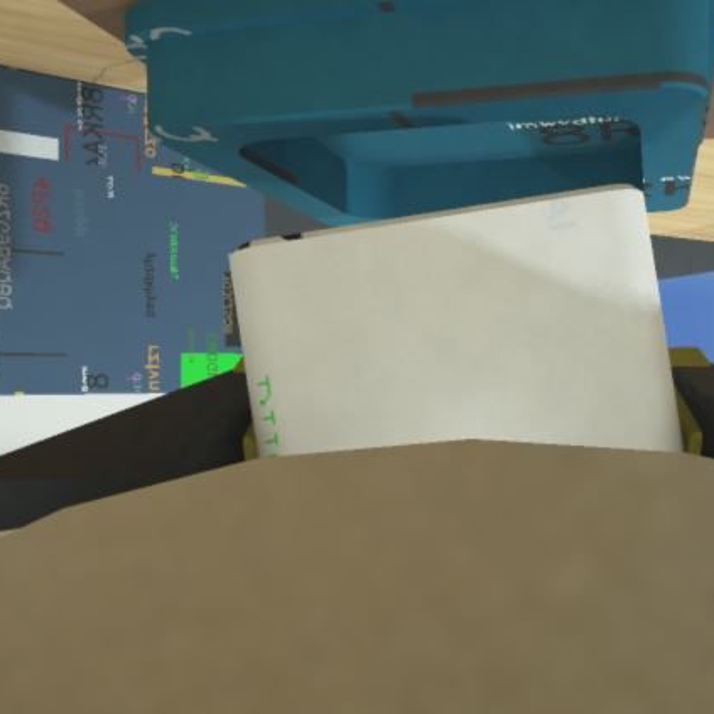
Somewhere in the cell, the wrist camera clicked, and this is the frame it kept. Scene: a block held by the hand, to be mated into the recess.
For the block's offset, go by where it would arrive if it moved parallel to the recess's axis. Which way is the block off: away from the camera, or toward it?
toward

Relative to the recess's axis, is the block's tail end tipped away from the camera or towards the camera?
Towards

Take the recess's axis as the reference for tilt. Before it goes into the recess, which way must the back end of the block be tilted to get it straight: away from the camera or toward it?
The back end must be tilted 3° away from the camera.

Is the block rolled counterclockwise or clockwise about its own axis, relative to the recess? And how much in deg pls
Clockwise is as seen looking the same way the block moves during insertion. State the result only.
Clockwise, 12 degrees

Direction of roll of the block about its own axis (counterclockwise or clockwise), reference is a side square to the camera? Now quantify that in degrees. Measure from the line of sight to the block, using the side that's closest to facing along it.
0 degrees
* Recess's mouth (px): (464, 179)
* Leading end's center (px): (441, 253)
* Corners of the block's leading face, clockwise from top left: (227, 244), (640, 180), (585, 259), (308, 302)
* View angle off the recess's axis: 76 degrees
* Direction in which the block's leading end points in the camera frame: [-0.15, -0.99, 0.02]
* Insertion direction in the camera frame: [-0.01, -1.00, -0.02]
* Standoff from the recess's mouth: 11.1 mm
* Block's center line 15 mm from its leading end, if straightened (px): (442, 387)
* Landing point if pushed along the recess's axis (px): (440, 153)
